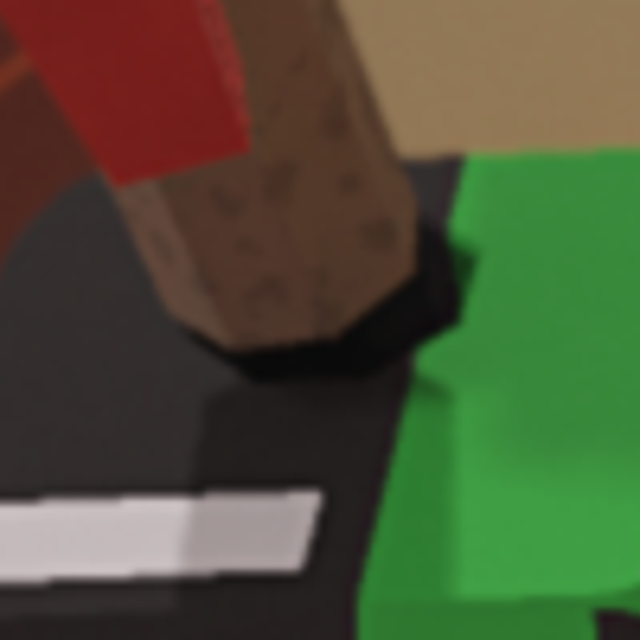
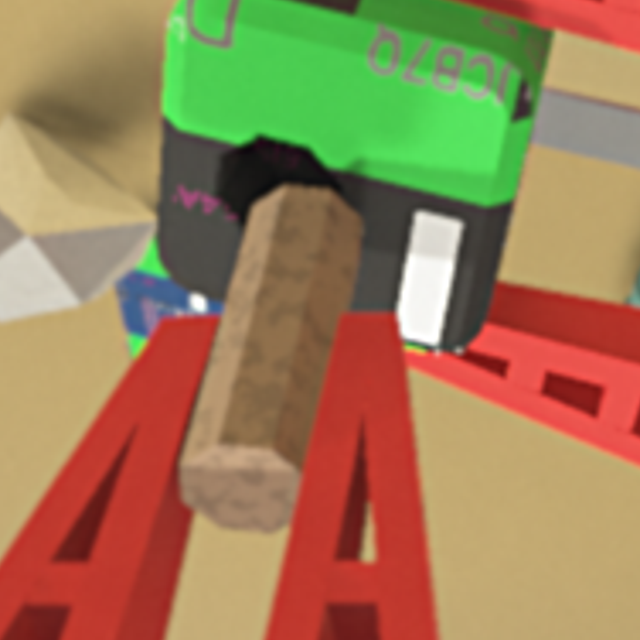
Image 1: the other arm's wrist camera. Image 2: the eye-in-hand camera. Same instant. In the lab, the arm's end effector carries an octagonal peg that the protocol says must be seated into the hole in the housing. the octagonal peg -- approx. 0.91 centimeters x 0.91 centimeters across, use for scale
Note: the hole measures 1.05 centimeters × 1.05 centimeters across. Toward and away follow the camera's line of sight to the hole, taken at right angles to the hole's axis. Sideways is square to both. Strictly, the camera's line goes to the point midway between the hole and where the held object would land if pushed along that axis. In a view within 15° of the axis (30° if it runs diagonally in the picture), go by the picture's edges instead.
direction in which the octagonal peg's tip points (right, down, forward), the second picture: [0.02, -0.70, 0.71]
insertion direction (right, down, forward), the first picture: [0.04, 0.76, 0.65]
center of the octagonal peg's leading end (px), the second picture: [307, 230]
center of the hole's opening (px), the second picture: [278, 193]
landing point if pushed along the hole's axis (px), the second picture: [319, 203]
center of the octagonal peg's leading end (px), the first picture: [294, 258]

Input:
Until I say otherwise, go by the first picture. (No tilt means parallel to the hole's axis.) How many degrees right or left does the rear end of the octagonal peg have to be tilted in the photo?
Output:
6° right.
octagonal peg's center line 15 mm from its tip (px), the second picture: [278, 352]

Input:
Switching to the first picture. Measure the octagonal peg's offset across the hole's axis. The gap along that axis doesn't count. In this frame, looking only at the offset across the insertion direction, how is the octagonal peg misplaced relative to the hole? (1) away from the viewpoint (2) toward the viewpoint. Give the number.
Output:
2
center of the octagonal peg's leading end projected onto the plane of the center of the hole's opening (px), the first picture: [318, 349]

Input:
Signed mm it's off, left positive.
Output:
1.1 mm

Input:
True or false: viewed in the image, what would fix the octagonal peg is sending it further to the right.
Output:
True
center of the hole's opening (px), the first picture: [334, 290]

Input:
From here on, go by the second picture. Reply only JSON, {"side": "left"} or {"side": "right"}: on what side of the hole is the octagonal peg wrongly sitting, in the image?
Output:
{"side": "right"}

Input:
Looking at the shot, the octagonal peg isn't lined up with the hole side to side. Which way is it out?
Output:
Right
